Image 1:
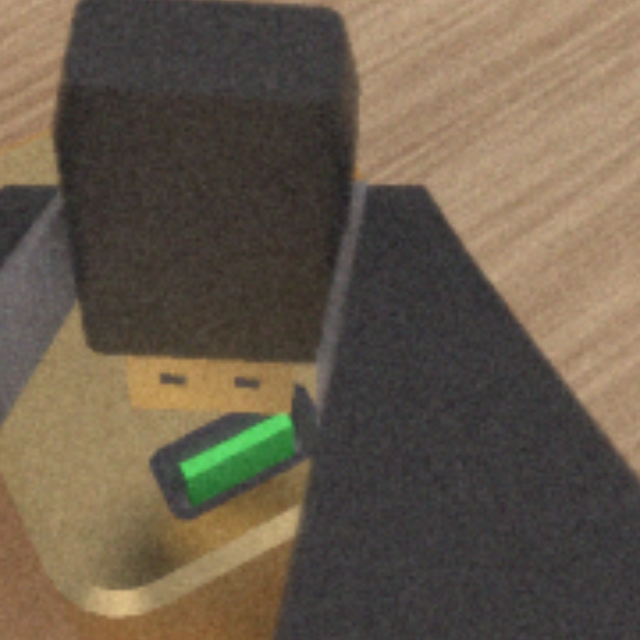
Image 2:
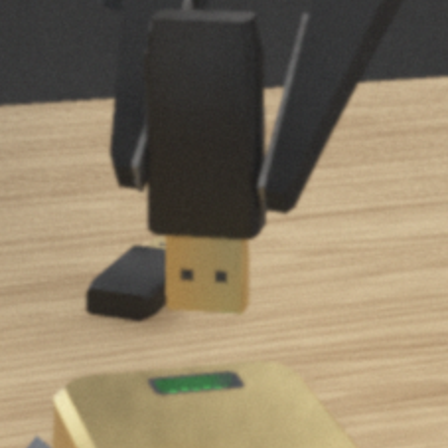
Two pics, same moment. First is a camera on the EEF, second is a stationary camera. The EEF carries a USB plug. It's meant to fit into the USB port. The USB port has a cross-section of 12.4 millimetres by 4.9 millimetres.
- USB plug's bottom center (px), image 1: (213, 384)
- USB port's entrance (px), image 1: (241, 450)
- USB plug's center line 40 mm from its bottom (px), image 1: (208, 96)
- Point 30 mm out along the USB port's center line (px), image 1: (215, 290)
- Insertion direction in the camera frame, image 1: [-0.05, 0.54, 0.84]
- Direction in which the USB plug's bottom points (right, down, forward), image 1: [-0.11, 0.56, 0.82]
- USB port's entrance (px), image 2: (196, 383)
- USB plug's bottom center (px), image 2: (208, 306)
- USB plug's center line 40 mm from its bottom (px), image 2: (204, 48)
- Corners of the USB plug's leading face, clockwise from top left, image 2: (173, 299), (250, 303), (243, 314), (166, 310)
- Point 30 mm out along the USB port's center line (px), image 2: (205, 191)
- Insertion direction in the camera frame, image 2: [-0.06, 0.99, 0.12]
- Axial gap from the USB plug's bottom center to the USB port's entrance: 12 mm
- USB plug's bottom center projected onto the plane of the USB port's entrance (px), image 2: (204, 385)
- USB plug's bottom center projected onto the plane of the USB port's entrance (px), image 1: (224, 443)
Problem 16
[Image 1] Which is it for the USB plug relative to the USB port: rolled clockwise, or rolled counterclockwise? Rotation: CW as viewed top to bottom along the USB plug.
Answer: Clockwise
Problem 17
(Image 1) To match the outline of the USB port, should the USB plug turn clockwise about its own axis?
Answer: No
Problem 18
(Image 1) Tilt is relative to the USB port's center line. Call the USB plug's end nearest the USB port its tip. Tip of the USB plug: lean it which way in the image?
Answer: Right
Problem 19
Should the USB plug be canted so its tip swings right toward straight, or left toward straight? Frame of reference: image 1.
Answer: Right
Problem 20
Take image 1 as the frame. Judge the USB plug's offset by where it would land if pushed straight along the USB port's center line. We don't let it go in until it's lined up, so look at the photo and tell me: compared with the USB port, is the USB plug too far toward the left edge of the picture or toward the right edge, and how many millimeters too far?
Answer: Toward the left edge, 1 mm
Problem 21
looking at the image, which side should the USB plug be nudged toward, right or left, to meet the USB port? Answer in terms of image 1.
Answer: right
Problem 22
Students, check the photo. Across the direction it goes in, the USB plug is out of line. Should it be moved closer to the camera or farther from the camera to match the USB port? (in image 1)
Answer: Closer
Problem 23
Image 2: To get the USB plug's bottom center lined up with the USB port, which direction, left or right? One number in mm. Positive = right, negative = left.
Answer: -1
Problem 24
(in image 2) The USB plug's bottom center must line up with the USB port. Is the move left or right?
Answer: Left
